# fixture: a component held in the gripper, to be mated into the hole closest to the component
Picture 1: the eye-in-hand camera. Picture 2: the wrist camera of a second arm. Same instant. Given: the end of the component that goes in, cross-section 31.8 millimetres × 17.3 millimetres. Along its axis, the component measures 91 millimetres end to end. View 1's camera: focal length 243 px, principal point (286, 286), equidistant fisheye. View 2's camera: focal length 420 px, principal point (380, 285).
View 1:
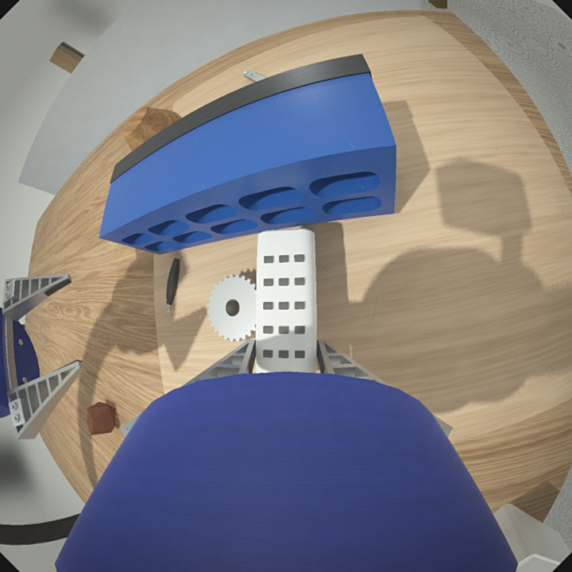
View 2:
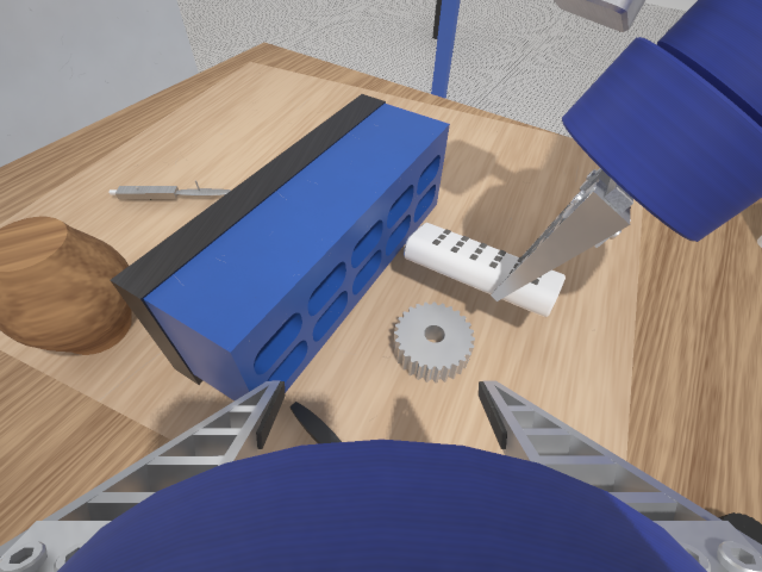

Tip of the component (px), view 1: (286, 234)
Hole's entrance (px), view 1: (287, 216)
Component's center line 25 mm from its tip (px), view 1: (286, 277)
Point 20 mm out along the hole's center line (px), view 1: (288, 248)
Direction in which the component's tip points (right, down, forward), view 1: [0.00, -0.99, 0.16]
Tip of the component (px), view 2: (415, 239)
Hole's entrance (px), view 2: (398, 235)
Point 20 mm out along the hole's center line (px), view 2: (425, 246)
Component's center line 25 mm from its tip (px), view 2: (450, 253)
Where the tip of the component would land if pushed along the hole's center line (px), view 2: (398, 232)
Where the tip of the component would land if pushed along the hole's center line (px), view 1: (285, 215)
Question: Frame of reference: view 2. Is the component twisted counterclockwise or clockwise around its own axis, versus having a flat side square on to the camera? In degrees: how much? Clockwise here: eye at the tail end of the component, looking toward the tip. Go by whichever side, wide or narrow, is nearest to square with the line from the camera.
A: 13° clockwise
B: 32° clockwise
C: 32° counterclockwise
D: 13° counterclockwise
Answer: C
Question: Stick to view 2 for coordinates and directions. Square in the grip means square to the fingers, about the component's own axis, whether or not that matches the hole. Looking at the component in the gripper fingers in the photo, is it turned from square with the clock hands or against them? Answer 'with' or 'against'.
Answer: against
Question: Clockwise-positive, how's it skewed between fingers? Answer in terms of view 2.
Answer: -9°
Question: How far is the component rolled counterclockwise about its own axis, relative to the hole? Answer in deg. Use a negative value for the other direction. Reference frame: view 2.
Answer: -14
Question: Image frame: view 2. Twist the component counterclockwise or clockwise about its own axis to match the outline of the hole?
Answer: Counterclockwise
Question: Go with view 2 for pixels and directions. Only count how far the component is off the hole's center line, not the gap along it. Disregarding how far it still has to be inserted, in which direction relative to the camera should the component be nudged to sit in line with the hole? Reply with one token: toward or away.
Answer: away
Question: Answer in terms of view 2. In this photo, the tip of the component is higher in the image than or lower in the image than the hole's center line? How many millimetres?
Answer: Higher, 1.4 mm
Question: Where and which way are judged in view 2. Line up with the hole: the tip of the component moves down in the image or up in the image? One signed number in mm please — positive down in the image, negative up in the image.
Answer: 1.4
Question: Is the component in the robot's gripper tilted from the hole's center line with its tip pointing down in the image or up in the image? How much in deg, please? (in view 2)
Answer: Down, 1°
